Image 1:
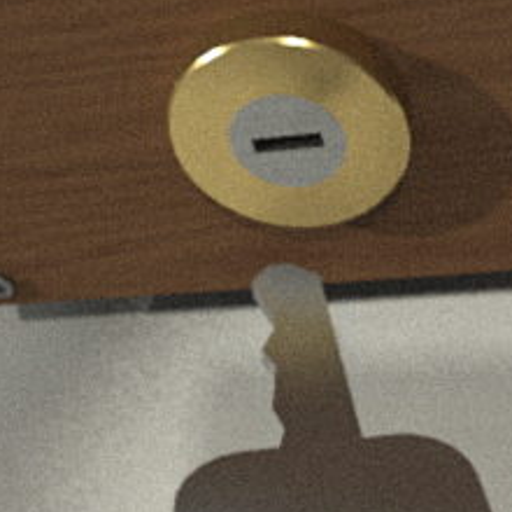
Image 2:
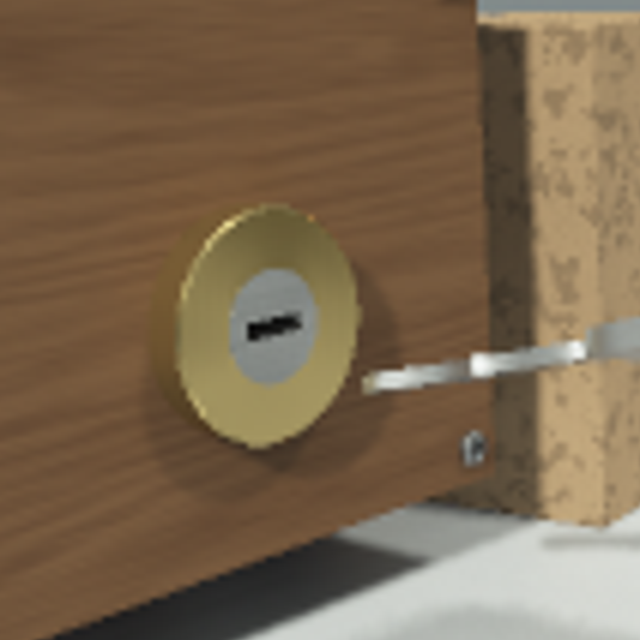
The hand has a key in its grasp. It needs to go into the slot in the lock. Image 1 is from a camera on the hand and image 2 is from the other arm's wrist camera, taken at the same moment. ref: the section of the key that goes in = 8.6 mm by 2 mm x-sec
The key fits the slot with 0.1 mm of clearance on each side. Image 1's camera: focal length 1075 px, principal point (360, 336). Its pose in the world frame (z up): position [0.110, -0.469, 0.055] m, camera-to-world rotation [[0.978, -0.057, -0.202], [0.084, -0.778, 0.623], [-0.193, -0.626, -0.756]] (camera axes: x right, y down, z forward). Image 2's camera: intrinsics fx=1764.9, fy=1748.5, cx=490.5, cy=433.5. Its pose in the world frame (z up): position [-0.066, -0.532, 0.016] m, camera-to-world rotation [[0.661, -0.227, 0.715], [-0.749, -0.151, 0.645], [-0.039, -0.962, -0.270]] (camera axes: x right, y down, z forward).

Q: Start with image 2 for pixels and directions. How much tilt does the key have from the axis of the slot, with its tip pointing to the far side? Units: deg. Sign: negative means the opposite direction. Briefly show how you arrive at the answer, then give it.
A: If it were straight, the key would be seen about 46° from end-on
It's seen about 60° from end-on
Its rear end leans 60 - 46 = 14° to the far side, so its tip points to the near side
=> -14
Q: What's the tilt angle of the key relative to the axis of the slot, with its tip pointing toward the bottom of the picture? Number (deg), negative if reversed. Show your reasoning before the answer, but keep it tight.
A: Tip at (369, 385)
30 mm back along its center line: (601, 349)
If it were straight, that would be at (565, 422)
The difference has a component of 78.6 px toward the top of the picture
At about 9.07 px/mm, that's 78.6 / 9.07 = 8.7 mm
Its rear end leans asin(8.7 / 30) = 17° that way, so its tip points toward the bottom of the picture
=> 17
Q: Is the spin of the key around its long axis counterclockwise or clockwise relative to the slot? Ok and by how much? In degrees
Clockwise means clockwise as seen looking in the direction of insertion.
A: 12° clockwise
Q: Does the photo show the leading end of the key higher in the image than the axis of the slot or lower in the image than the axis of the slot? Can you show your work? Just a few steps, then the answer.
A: Tip at (369, 385), slot at (273, 326)
Gap along the axis ≈ 16.6 mm
Pushed straight in, it lands at (275, 367)
Its miss has a component of 40.0 px toward the bottom of the picture
Scale that way ≈ 7.97 px/mm
Offset = 40.0 / 7.97 = 5.0 mm
=> lower
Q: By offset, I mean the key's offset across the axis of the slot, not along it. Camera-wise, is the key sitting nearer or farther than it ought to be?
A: farther
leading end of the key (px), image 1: (279, 272)
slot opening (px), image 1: (287, 142)
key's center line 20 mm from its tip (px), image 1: (301, 377)
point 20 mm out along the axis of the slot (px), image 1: (265, 262)
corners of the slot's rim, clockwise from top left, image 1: (250, 138), (320, 132), (325, 146), (255, 152)
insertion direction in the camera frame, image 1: [0.08, -0.78, 0.62]
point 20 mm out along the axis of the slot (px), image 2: (388, 345)
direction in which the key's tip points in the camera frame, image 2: [-0.89, 0.12, 0.44]
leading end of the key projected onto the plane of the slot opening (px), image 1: (296, 174)
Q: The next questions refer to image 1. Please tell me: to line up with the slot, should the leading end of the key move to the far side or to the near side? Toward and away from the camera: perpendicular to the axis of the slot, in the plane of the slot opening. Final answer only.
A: near side
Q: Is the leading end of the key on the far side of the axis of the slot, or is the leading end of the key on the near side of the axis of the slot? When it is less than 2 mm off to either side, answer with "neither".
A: far side
